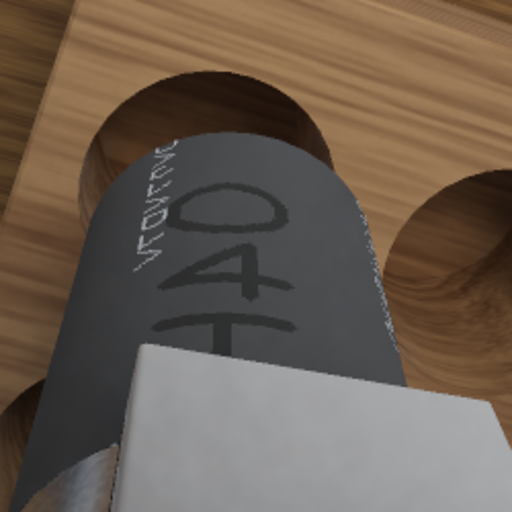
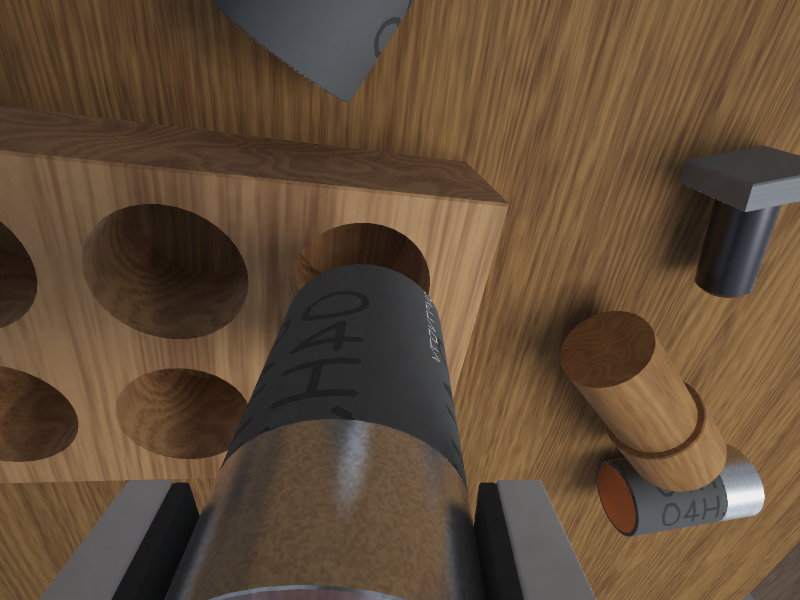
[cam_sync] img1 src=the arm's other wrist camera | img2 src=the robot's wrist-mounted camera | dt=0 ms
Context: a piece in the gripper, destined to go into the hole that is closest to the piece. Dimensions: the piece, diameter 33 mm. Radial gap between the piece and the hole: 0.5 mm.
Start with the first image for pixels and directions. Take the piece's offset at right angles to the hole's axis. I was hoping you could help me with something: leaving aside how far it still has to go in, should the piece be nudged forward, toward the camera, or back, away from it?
forward
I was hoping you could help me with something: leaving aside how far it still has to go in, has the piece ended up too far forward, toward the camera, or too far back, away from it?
back
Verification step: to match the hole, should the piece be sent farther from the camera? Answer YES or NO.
NO
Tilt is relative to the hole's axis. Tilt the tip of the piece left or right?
Left
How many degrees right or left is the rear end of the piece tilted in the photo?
6° left.
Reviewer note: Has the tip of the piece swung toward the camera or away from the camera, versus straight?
The tip has swung 7° toward the camera.
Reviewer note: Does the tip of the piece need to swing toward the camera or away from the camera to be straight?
The tip needs to swing 7° away from the camera.
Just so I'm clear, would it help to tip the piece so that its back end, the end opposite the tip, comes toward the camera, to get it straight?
Yes
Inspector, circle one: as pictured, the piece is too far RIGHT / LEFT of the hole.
Right
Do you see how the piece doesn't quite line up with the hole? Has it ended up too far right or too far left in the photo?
It's ended up too far right.
